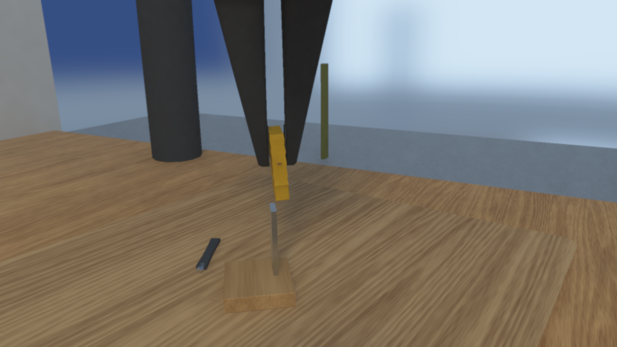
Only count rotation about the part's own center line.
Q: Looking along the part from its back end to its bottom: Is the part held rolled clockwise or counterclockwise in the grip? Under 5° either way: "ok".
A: ok
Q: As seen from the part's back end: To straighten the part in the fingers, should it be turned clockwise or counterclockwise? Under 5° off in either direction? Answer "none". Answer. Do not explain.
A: none
